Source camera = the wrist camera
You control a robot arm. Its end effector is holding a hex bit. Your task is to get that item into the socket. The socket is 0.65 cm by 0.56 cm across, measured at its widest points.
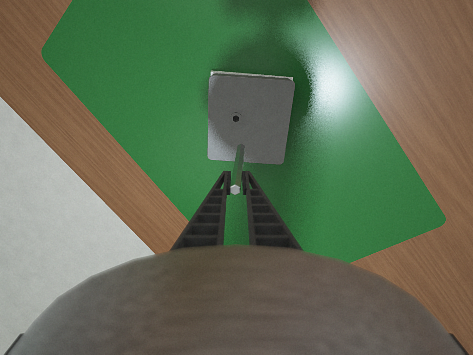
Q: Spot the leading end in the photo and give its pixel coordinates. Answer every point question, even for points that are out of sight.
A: (241, 147)
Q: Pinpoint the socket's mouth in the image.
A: (235, 118)
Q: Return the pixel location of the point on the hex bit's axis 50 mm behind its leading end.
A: (236, 179)
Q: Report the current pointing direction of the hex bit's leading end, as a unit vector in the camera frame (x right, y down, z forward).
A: [0.07, -0.45, 0.89]
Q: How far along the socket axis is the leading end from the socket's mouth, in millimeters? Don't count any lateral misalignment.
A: Hard to tell from nearly end-on: about 38 to 63 mm. A side view would settle it.
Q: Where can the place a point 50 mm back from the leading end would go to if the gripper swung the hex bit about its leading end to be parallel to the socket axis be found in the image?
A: (239, 177)
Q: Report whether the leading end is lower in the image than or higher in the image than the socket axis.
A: Lower
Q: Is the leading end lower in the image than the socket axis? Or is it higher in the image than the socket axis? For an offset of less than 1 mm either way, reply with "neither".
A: Lower
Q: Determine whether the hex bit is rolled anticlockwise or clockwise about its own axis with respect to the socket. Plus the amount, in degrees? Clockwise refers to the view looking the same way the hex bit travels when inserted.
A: Unclear from this view: somewhere between 25° clockwise and 10° anticlockwise. I'd look again from closer, or from another side.
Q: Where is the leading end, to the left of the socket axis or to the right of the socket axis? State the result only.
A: Right
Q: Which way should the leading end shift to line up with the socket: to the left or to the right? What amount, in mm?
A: Left, 5.8 mm
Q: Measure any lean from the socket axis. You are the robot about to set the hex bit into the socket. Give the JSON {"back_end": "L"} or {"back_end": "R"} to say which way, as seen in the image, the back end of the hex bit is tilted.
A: {"back_end": "L"}
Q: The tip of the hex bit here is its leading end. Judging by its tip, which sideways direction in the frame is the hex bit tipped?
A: Right
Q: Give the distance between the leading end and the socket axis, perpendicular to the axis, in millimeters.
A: 9.0 mm
